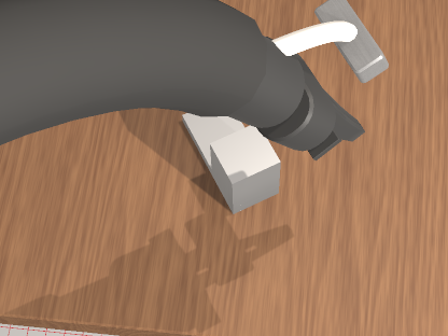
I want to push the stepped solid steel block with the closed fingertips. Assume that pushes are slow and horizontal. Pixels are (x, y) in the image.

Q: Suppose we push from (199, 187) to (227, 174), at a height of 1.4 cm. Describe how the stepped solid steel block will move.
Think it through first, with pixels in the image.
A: In the image, it goes mostly right.
The center of mass is at (239, 161). Projected to the push's height, it's at (239, 168).
The push's line passes through the center of mass.
Pushing right, through the center of mass, slides it with almost no turn.
Answer: It slides along with almost no turn.
